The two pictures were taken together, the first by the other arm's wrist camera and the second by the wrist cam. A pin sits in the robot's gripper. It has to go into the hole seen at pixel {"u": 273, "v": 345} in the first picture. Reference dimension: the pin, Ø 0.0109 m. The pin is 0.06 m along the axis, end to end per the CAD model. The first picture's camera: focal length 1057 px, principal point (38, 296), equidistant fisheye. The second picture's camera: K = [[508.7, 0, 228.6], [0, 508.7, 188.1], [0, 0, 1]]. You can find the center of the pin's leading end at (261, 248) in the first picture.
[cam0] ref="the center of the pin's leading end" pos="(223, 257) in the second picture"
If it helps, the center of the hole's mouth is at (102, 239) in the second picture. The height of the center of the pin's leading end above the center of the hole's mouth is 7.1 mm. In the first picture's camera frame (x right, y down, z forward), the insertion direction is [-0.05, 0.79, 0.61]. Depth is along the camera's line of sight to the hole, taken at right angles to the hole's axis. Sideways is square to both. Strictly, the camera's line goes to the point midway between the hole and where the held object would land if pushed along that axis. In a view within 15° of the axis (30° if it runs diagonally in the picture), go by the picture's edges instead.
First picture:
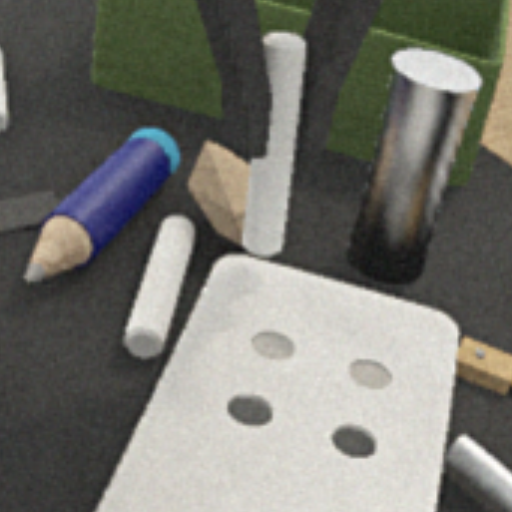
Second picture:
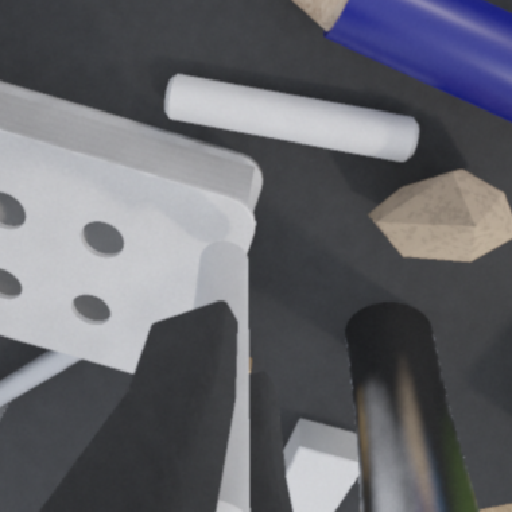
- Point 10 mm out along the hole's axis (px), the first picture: (281, 314)
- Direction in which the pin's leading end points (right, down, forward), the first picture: [-0.01, 0.85, 0.52]
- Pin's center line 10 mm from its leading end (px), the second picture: (222, 285)
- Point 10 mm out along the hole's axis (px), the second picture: (87, 265)
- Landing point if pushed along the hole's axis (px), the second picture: (228, 239)
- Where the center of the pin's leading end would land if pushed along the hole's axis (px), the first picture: (256, 269)
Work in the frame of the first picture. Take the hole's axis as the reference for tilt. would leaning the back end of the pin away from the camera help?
no
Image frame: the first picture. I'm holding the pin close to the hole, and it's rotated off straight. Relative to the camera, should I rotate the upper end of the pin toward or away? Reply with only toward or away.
toward
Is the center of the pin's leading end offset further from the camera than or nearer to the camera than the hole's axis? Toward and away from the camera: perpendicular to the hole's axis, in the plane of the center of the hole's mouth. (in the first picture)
Further
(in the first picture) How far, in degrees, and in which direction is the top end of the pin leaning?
5° to the left
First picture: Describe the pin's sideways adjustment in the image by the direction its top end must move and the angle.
Right, 5°
